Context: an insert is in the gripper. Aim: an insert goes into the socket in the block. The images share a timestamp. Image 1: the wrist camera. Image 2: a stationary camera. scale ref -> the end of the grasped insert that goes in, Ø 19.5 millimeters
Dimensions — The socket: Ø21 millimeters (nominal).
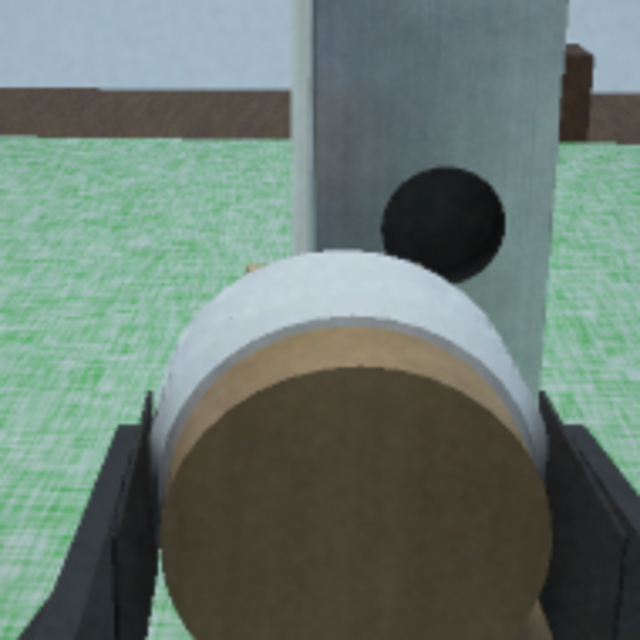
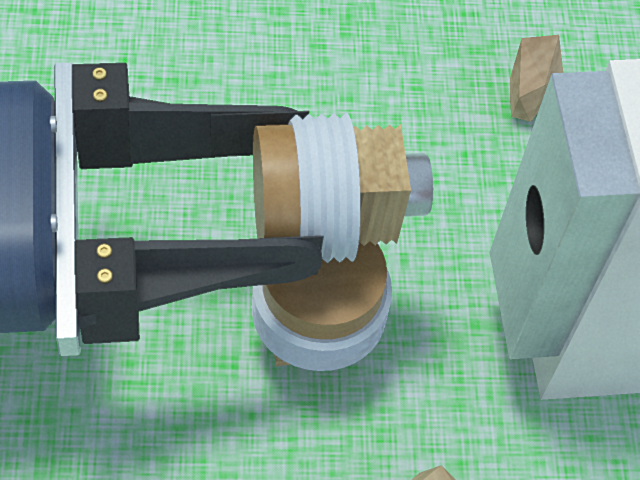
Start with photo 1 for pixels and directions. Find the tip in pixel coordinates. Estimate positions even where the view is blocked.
(328, 349)
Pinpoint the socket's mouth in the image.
(443, 227)
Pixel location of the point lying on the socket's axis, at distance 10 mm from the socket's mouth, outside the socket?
(453, 245)
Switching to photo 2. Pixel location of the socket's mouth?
(534, 220)
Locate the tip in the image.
(427, 184)
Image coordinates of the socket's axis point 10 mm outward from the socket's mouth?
(501, 221)
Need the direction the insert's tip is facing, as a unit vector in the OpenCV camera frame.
[0.99, -0.05, 0.11]
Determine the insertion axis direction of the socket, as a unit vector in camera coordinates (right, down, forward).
[0.99, -0.06, 0.10]
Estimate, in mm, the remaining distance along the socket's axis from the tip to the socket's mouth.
28.2 mm
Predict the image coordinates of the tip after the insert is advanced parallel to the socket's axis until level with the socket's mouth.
(516, 179)
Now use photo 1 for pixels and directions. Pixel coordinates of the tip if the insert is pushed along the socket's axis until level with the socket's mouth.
(319, 284)
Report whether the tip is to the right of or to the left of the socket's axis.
left
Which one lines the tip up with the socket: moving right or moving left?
right
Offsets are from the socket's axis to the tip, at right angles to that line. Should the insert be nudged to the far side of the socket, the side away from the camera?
No
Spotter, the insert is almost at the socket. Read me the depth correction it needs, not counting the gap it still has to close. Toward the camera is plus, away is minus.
+3.0 mm
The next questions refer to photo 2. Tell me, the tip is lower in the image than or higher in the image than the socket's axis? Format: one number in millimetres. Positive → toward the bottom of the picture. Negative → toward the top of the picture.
-12.6
